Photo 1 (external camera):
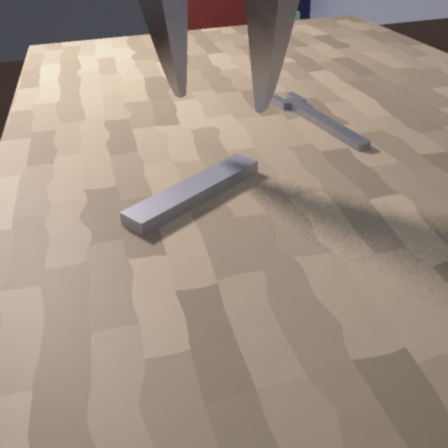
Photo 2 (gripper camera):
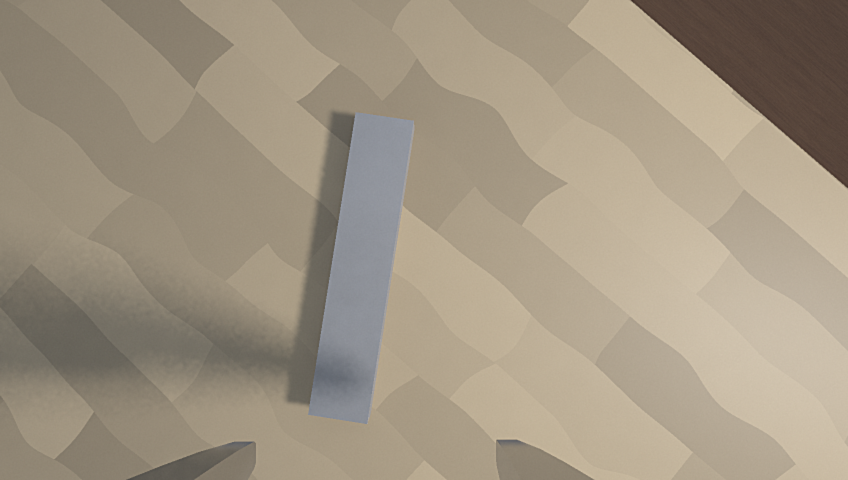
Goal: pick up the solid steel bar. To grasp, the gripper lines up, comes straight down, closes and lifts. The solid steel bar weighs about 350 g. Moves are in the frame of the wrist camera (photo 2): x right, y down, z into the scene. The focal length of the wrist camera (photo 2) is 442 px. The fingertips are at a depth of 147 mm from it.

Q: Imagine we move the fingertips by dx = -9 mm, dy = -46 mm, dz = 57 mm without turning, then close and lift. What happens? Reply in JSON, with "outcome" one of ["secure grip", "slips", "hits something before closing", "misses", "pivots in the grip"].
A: {"outcome": "secure grip"}

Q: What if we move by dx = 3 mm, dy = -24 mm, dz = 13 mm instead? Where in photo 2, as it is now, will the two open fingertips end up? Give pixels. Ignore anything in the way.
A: [279, 368] and [499, 366]

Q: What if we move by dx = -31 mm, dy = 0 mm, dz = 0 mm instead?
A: [163, 453] and [402, 451]

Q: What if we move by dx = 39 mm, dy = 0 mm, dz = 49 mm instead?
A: [384, 400] and [565, 398]

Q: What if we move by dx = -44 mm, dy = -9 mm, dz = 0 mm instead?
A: [123, 426] and [363, 424]

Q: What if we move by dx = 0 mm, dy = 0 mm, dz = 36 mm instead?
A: [288, 411] and [481, 409]

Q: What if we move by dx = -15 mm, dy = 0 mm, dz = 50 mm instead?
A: [264, 400] and [443, 398]

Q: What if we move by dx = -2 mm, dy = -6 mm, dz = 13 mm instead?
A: [262, 418] and [483, 417]
